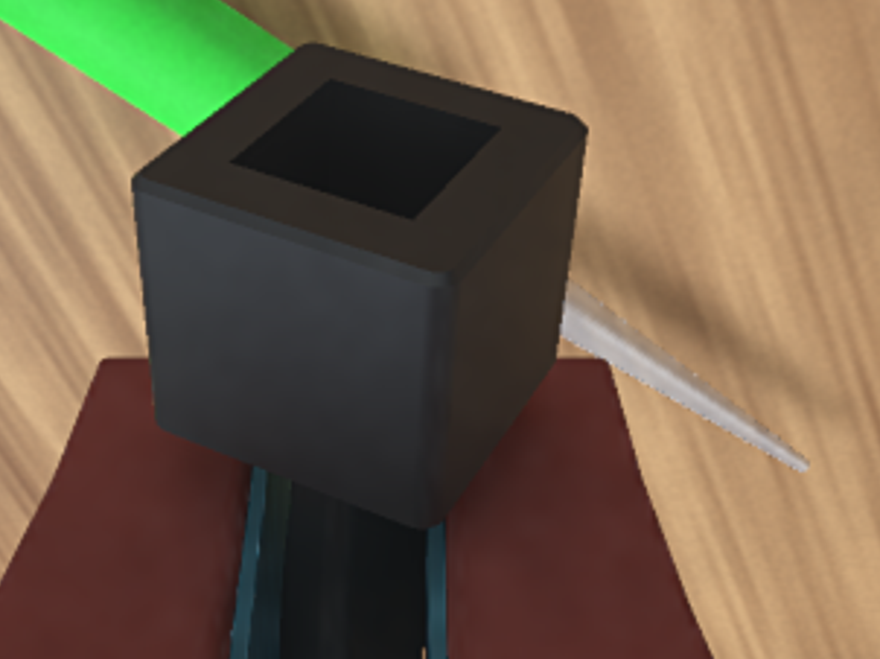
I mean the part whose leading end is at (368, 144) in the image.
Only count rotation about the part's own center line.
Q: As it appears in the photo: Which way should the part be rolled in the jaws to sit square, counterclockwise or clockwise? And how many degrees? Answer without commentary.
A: Counterclockwise, 27°
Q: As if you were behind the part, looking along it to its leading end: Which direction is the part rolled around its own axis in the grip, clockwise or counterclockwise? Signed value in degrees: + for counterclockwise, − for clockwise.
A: 27
